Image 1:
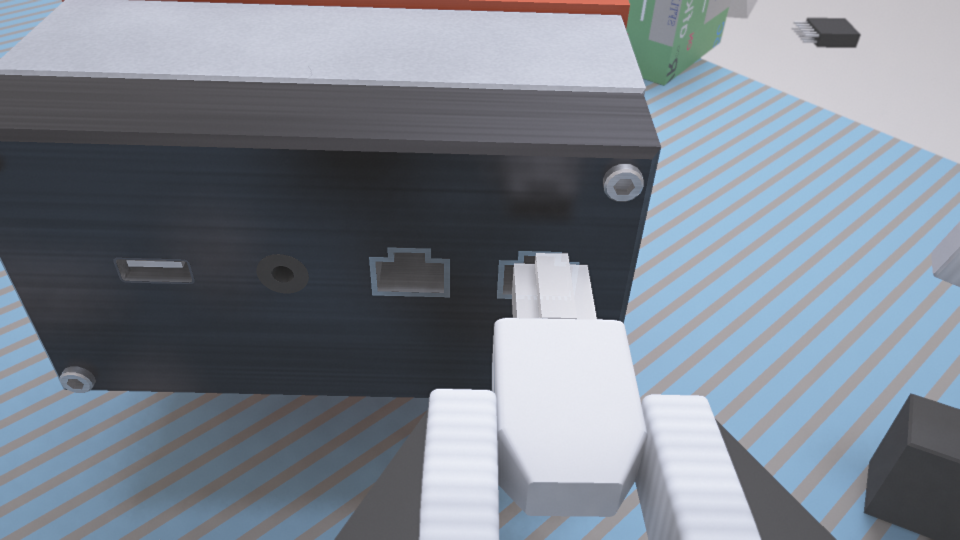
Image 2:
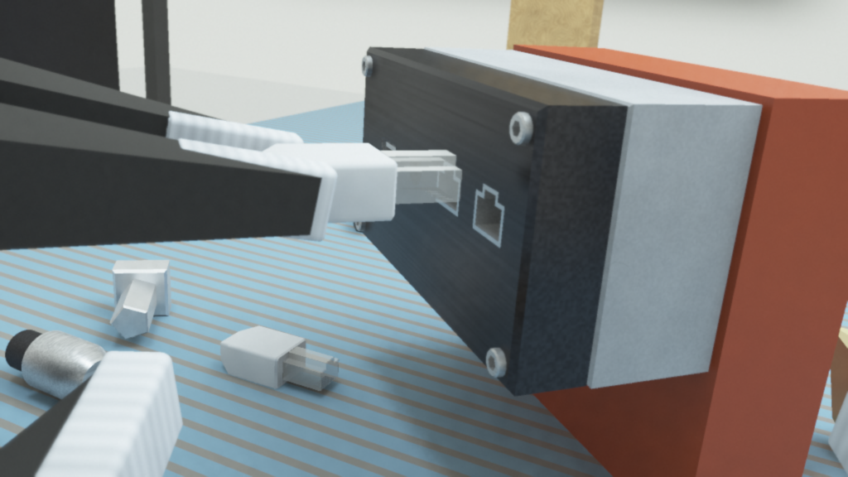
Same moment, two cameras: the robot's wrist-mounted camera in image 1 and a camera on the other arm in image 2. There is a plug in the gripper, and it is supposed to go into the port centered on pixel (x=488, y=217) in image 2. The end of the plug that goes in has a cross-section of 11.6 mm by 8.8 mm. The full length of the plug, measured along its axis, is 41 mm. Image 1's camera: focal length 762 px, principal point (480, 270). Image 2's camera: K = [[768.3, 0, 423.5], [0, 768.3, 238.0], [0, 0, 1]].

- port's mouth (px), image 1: (537, 280)
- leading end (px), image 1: (548, 279)
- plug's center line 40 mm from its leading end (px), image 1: (572, 495)
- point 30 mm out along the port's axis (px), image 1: (547, 413)
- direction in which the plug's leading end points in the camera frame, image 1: [0.00, -0.64, 0.77]
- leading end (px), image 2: (450, 178)
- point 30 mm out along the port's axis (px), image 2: (354, 224)
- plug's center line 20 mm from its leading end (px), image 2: (357, 181)
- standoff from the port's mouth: 10.0 mm
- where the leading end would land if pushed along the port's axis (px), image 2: (493, 177)
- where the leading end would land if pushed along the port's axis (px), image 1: (545, 240)
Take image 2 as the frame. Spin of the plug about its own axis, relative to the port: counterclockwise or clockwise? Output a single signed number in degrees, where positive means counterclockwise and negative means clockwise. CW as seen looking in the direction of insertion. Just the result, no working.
0
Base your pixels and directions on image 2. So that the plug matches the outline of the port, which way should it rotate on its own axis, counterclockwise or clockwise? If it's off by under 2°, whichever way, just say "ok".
ok
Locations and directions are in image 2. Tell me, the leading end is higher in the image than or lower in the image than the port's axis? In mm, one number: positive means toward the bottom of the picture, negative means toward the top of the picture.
-8.6
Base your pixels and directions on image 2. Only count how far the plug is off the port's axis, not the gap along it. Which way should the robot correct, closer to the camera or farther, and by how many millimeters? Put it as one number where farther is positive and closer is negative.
+3.2 mm
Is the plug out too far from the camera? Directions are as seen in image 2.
No
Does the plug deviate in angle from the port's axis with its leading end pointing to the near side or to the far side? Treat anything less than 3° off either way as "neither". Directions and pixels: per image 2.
neither
